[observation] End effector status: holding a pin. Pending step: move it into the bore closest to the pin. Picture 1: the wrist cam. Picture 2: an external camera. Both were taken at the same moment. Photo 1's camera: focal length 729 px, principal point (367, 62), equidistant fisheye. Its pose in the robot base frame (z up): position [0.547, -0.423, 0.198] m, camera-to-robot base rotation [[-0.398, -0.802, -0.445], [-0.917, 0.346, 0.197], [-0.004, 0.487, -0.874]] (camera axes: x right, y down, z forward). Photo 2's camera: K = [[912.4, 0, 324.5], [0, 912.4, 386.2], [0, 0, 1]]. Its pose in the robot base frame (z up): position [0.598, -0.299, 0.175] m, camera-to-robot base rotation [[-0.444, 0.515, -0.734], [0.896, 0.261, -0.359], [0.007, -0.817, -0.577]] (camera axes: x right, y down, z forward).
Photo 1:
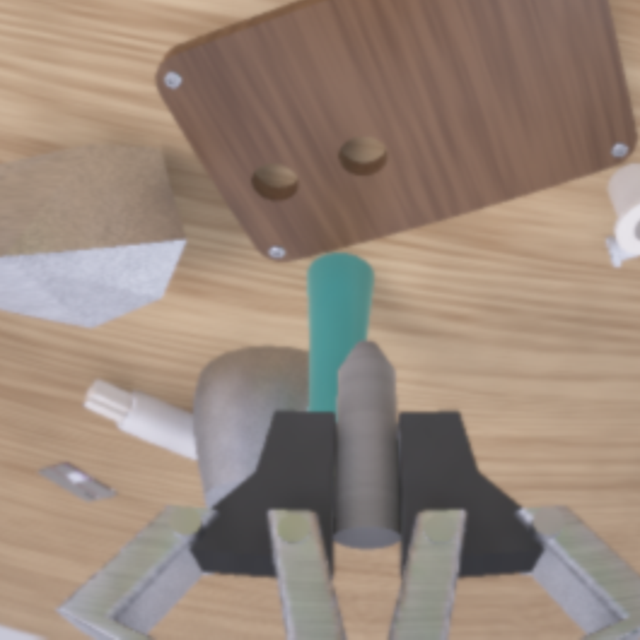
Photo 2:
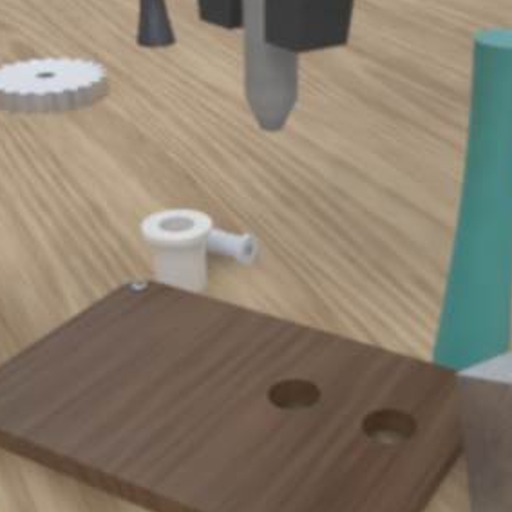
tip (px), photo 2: (271, 128)
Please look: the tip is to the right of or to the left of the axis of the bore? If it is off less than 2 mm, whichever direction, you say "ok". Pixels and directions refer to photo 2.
left
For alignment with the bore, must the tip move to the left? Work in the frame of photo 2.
no
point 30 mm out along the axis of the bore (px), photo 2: (292, 277)
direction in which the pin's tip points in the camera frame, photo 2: [-0.03, 0.83, 0.56]
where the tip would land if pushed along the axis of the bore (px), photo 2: (278, 397)
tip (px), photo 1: (367, 346)
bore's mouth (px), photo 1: (363, 156)
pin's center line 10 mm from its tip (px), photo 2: (271, 73)
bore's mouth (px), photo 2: (294, 394)
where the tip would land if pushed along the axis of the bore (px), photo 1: (368, 145)
